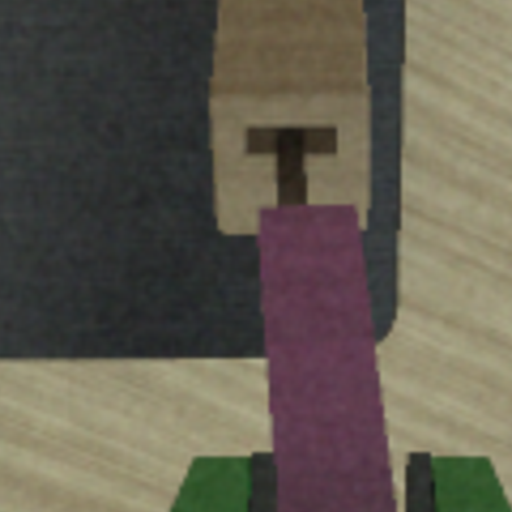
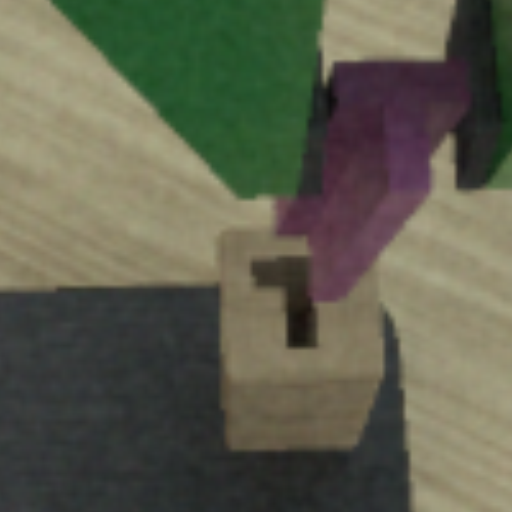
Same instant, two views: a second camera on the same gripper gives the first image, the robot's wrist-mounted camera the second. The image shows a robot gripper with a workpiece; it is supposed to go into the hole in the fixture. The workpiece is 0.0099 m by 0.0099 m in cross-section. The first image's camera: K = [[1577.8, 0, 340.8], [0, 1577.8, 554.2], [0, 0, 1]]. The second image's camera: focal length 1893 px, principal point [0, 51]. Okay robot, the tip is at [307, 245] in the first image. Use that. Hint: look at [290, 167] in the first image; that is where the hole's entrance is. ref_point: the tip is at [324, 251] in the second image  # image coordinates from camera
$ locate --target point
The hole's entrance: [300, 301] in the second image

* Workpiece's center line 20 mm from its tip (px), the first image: [320, 378]
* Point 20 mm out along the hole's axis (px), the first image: [289, 268]
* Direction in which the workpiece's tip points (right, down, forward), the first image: [-0.07, -0.75, 0.66]
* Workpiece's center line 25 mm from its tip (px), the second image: [356, 202]
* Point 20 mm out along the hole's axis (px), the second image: [307, 253]
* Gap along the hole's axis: 17.2 mm
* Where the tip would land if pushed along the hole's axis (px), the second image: [317, 293]
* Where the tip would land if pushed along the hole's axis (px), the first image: [307, 160]
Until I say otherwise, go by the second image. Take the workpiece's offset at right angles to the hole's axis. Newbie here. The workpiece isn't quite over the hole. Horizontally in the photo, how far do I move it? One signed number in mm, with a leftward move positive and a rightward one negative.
+1.9 mm
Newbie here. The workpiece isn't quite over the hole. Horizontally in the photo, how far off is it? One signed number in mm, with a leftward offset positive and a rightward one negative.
-1.9 mm
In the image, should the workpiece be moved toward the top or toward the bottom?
Bottom
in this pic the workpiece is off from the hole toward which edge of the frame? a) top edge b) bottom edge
a
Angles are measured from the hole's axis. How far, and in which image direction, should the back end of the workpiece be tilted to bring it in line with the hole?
3° to the left
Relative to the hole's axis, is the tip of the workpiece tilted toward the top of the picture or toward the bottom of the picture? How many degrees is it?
5° up
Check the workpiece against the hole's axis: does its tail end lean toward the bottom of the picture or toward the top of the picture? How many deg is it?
5° down
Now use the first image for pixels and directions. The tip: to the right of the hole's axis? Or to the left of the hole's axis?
Right
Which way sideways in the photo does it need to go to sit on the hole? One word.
left
